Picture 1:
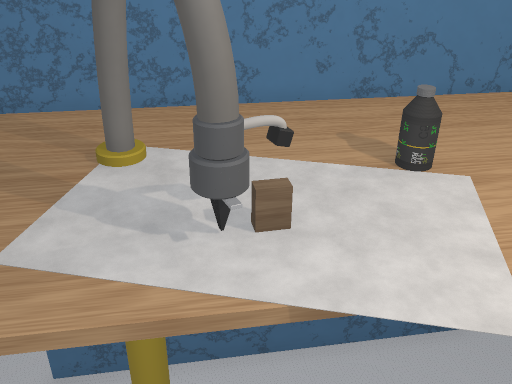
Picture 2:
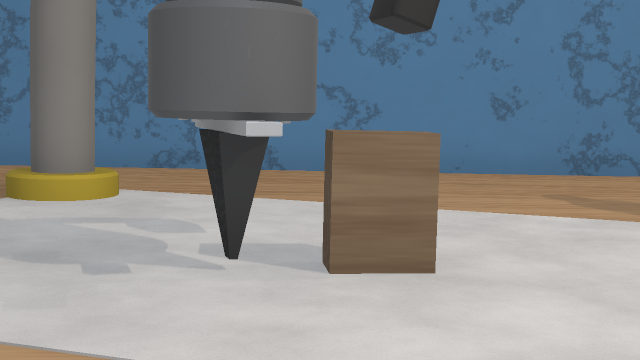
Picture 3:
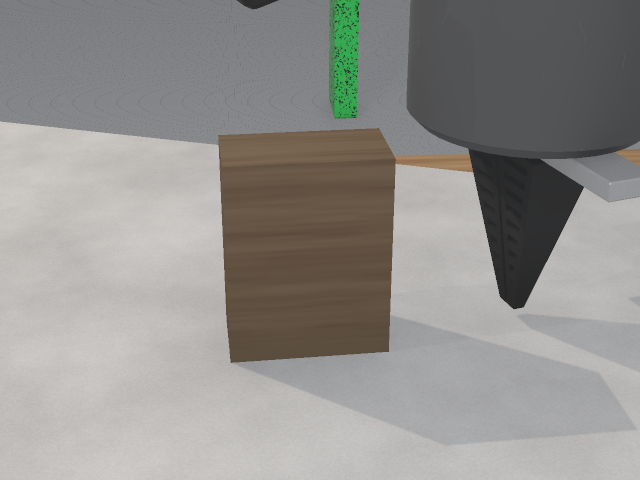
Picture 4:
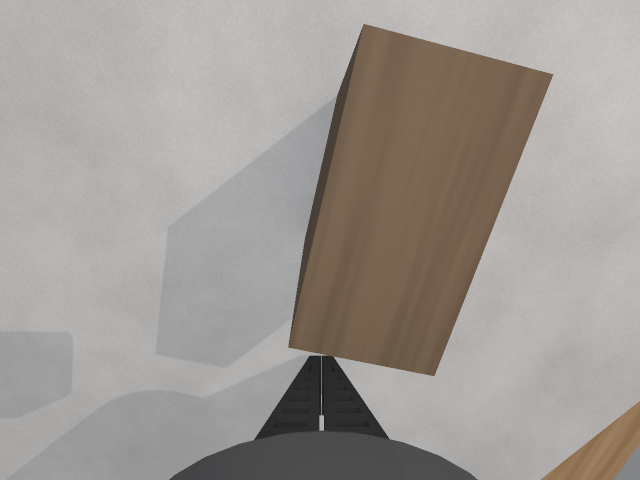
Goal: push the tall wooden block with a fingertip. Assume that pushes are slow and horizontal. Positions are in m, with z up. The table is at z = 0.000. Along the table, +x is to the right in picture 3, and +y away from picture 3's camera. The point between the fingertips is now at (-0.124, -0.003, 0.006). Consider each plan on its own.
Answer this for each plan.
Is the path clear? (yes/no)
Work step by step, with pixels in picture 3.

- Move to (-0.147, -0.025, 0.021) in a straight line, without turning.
Path of the gripper's tip: (511, 302) to (457, 293)
Height above the table: 0.006 m to 0.021 m
Nothing is in the way.
Answer: yes

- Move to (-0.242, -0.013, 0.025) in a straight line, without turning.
Path of the gripper's tip: (511, 302) to (165, 265)
Height above the table: 0.006 m to 0.025 m
After 0.034 m, a finger hits the tall wooden block at (377, 128).
Answer: no
